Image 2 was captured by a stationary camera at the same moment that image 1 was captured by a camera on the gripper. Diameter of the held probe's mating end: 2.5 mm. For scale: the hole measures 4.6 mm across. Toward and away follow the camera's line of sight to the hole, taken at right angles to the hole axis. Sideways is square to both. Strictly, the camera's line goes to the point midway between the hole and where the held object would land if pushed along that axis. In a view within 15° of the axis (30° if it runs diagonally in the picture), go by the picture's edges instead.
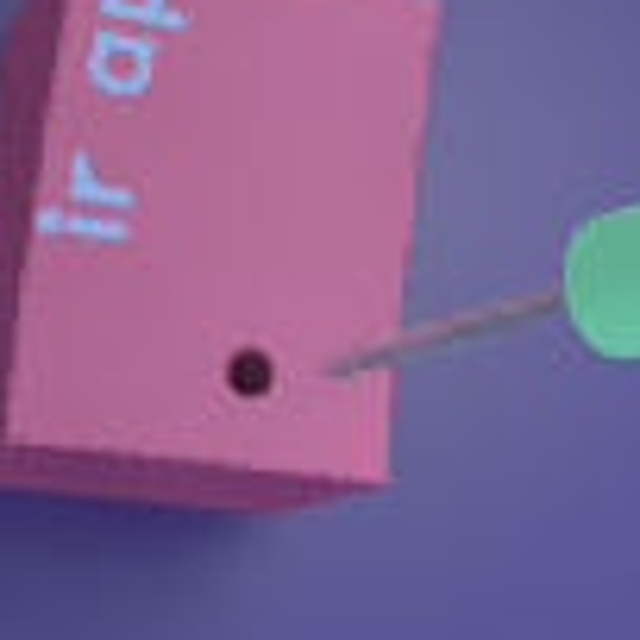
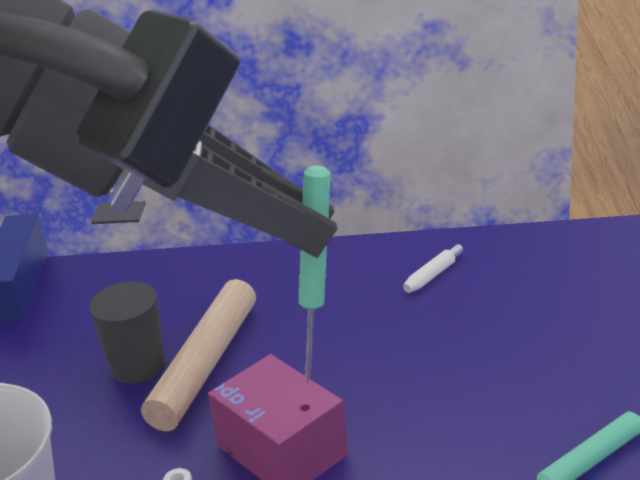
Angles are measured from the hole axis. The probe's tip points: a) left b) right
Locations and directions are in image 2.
a
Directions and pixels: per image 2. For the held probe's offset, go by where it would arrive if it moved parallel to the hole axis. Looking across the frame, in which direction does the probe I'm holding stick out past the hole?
To the right.
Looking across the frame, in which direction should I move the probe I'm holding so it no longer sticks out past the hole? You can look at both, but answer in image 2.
To the left.
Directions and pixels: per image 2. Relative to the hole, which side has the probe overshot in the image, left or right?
Right
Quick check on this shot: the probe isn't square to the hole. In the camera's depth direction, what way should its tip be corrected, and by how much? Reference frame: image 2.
Away from the camera, 10°
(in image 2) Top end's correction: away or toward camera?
toward
